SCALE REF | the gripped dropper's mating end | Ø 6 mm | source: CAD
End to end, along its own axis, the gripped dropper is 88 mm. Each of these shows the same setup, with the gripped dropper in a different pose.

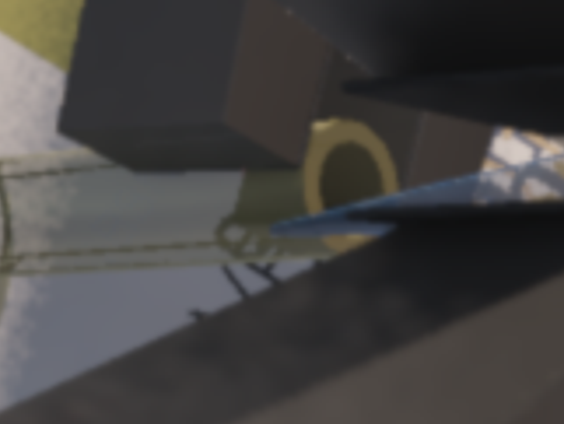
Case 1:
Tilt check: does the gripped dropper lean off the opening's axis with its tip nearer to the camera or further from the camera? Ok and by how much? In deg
20° further
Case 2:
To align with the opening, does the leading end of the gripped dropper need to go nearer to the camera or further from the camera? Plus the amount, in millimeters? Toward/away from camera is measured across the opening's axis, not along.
12.4 mm further
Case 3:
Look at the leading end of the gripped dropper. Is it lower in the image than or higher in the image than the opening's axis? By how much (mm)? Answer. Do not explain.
3.4 mm lower
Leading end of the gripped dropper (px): (275, 230)

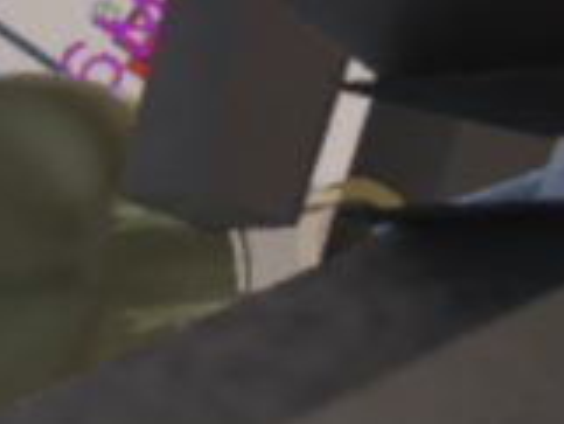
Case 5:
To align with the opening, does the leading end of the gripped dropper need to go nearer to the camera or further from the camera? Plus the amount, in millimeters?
4.6 mm further
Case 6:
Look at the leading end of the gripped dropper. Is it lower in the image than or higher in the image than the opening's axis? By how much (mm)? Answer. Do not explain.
0.6 mm higher
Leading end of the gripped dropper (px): (374, 235)

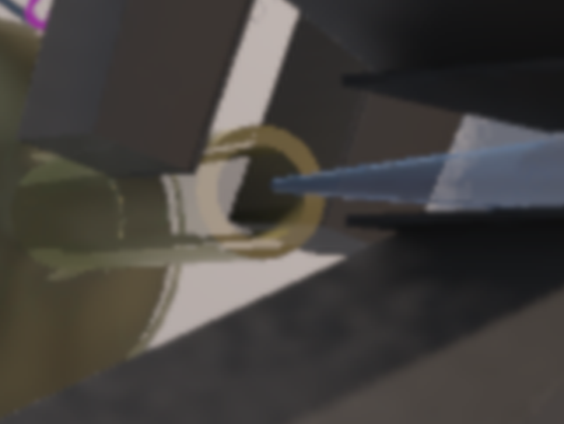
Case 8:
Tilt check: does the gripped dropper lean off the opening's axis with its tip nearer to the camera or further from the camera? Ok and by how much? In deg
0°
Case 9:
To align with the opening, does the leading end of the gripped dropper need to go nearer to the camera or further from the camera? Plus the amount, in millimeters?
4.5 mm further
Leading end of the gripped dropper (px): (277, 185)

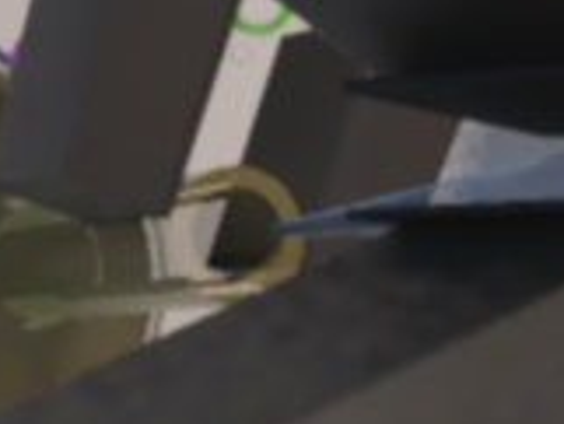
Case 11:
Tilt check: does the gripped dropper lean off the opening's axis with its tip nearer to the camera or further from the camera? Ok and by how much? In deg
0°
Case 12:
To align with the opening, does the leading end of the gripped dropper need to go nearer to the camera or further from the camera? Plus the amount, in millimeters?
0.0 mm
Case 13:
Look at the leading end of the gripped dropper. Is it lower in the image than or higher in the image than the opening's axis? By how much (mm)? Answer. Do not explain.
0.0 mm
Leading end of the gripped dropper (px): (275, 230)

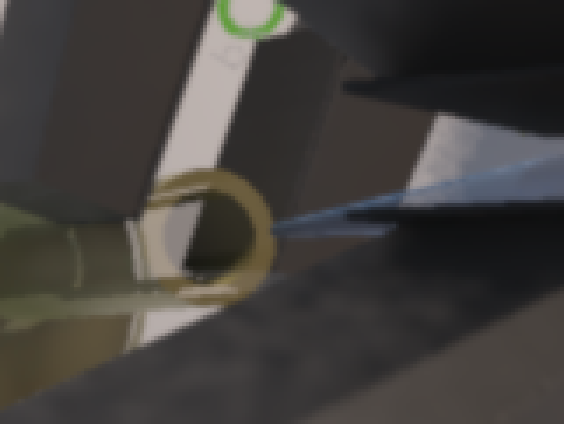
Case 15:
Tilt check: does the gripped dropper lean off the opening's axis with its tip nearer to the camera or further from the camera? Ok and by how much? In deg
0°
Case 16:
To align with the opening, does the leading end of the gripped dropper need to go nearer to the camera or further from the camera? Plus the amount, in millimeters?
1.4 mm nearer
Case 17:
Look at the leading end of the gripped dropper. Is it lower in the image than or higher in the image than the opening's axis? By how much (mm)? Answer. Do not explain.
0.2 mm lower
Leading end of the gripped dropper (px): (275, 230)

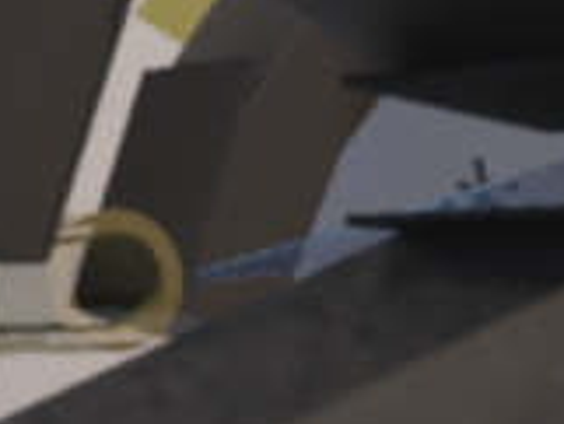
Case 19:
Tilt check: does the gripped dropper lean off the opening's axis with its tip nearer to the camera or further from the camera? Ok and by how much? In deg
1° nearer
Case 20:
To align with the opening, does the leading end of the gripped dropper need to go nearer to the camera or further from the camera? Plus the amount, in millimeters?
0.7 mm nearer
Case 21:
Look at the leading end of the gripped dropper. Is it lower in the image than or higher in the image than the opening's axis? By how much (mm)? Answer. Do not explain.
0.3 mm lower
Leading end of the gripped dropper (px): (201, 276)

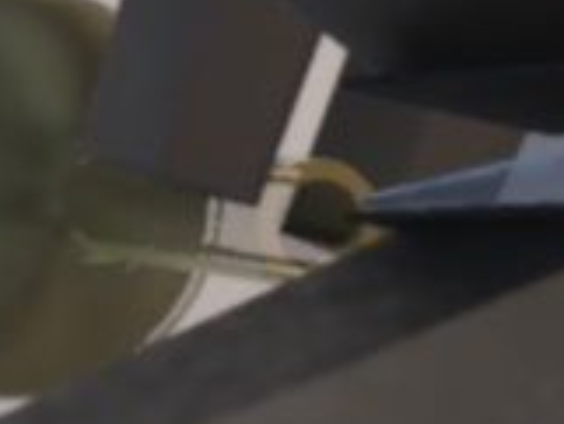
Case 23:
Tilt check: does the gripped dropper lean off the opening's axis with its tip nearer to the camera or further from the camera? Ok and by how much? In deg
9° further
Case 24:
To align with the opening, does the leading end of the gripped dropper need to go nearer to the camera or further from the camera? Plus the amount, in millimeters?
1.1 mm further
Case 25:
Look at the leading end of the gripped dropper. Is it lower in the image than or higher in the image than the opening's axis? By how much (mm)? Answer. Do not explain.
2.7 mm higher
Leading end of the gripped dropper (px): (366, 202)

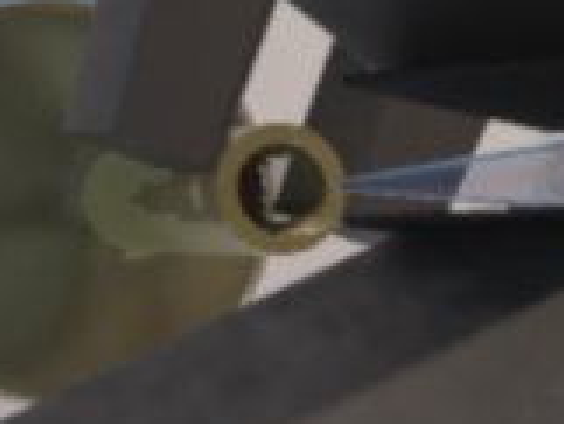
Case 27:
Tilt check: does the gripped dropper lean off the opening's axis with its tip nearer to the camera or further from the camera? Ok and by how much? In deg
0°
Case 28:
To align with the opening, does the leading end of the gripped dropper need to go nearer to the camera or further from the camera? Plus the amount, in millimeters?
1.2 mm nearer
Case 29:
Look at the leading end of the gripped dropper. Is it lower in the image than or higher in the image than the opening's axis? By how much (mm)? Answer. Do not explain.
0.1 mm lower
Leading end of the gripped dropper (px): (346, 185)
